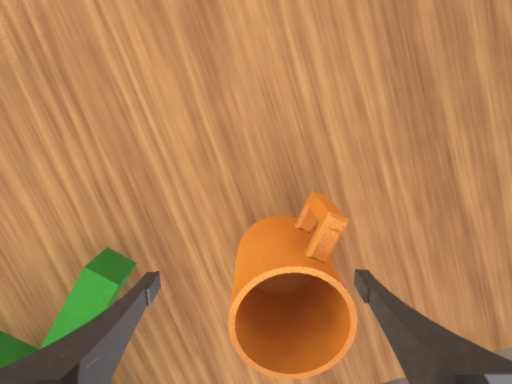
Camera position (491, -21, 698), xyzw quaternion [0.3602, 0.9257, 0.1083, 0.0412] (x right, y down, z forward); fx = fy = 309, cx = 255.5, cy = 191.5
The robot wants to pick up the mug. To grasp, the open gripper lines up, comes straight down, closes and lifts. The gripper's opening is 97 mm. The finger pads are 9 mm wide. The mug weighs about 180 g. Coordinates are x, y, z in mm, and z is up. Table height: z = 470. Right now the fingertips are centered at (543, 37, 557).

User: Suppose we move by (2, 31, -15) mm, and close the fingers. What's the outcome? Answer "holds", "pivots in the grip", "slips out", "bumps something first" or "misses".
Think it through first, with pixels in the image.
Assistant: Open fingertips: (205, 304) and (376, 302)
Their height above the table: 72 mm
Way in: clear.
The fingers overlap it by 13 mm from their tips.
Width at the pads: 67 mm
Once gripped, the pads press on it head-on.
Weight: about 180 g
Center of mass: (288, 271), 4 mm horizontally from the middle of where it's gripped
The pads can hold that.
Answer: holds

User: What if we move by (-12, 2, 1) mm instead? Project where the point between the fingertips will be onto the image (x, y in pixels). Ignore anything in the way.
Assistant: (278, 265)

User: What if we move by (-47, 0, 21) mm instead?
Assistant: (340, 233)
